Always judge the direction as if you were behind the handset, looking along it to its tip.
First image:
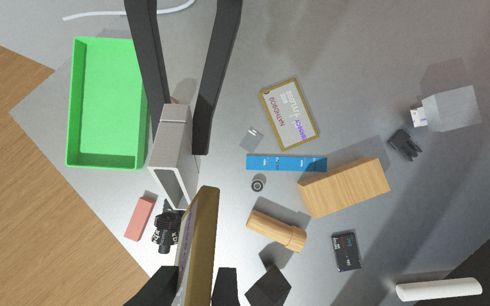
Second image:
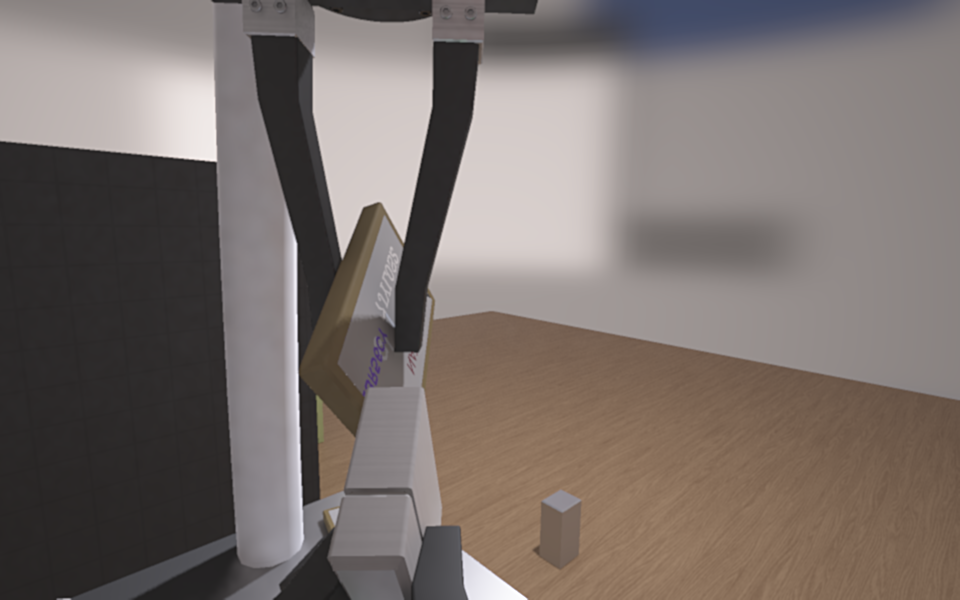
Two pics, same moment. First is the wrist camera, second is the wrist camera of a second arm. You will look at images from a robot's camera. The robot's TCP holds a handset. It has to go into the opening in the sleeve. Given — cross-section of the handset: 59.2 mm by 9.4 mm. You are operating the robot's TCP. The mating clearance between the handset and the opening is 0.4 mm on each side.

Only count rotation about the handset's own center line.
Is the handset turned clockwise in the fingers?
Yes
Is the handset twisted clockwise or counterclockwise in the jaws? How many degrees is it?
21.9° clockwise
